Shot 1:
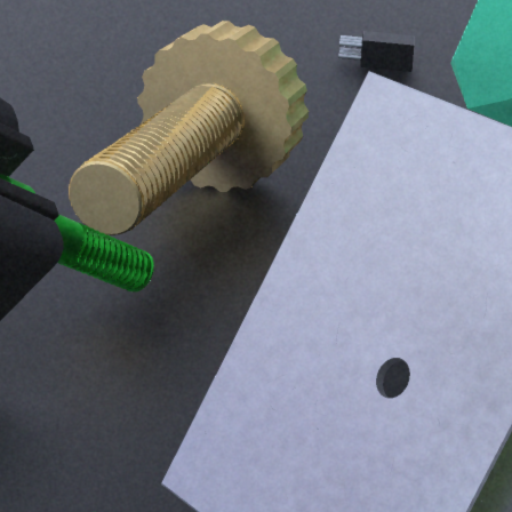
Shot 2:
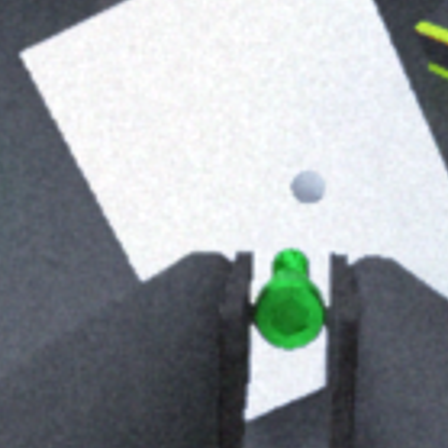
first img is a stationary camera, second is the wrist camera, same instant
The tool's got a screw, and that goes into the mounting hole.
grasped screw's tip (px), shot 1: (139,272)
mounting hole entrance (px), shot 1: (392,377)
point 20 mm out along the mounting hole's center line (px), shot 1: (316,346)
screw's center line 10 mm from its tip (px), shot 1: (82,248)
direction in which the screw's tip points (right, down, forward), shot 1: [0.54, 0.22, 0.81]
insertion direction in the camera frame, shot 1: [0.54, 0.22, 0.81]
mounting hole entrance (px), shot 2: (308,187)
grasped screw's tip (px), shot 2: (291,265)
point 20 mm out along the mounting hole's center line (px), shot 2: (309,208)
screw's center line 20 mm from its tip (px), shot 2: (289,305)
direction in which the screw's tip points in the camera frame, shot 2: [-0.01, -0.27, 0.96]
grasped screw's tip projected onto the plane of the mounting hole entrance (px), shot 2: (293,195)
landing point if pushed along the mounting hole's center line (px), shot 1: (379,371)
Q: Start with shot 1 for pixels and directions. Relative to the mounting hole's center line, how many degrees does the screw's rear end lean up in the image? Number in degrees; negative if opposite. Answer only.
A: 0
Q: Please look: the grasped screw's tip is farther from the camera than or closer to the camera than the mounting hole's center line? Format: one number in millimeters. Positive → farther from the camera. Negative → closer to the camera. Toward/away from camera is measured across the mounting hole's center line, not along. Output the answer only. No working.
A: +3.3
